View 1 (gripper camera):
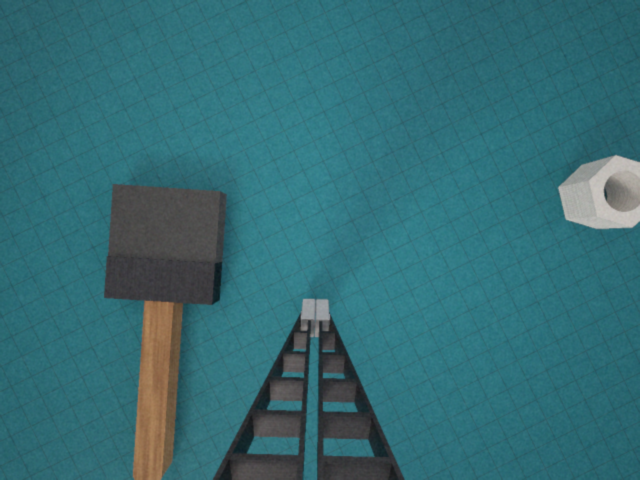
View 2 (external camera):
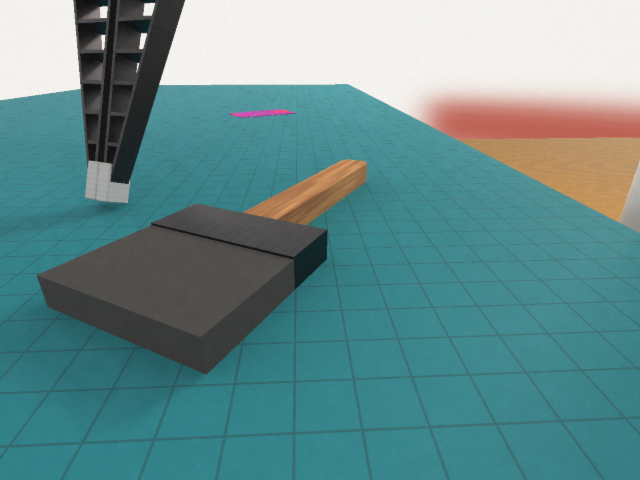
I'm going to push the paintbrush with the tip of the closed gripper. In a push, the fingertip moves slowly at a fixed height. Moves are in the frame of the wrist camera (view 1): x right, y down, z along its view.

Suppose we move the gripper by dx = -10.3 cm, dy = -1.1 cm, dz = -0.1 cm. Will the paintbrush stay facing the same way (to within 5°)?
Yes

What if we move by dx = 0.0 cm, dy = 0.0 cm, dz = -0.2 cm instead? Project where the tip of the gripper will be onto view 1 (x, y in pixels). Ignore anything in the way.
(315, 308)
